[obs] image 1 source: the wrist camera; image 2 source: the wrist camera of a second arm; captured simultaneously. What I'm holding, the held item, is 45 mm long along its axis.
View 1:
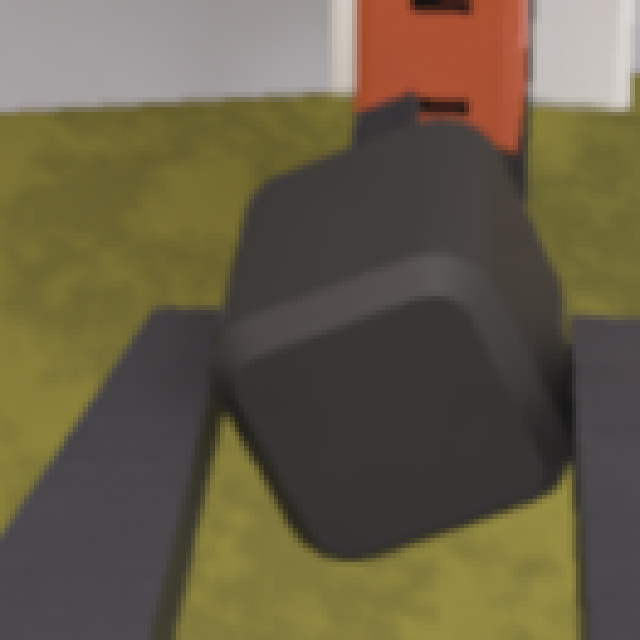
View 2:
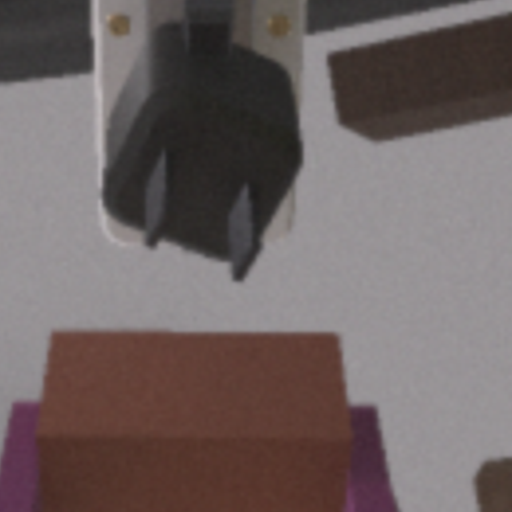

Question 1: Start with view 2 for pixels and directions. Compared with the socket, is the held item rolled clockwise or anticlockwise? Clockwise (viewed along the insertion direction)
Anticlockwise

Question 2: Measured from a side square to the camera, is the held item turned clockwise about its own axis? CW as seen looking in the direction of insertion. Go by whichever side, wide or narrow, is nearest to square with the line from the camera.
No

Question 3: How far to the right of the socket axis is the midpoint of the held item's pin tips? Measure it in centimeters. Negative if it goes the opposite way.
-0.20

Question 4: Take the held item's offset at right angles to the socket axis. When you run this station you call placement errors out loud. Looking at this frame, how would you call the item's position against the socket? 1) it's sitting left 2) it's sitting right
1

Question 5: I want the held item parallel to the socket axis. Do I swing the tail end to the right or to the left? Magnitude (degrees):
1 degree right

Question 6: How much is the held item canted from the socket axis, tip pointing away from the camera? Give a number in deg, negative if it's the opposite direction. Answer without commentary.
-4

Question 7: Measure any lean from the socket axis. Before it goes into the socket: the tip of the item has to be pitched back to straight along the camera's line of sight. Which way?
Away from the lens

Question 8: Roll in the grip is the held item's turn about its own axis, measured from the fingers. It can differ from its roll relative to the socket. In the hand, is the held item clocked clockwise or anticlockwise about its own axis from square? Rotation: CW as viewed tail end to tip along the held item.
Anticlockwise
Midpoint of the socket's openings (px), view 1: (439, 55)
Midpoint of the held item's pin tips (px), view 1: (414, 159)
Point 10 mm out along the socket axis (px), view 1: (430, 95)
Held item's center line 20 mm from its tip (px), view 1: (405, 262)
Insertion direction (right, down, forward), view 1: [0.04, -0.38, 0.93]
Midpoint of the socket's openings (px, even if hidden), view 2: (220, 388)
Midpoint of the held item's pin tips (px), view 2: (203, 248)
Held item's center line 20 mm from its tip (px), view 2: (201, 176)
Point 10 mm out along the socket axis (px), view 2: (220, 333)
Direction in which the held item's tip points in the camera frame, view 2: [0.00, 0.55, -0.84]
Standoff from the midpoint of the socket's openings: 2.82 cm
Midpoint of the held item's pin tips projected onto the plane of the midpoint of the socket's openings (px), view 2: (203, 388)
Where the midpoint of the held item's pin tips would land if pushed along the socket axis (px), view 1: (440, 39)

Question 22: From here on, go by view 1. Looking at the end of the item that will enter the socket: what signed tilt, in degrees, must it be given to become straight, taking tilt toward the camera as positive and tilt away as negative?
2°

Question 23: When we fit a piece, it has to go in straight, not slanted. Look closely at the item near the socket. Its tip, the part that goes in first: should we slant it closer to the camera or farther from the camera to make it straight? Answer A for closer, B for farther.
A
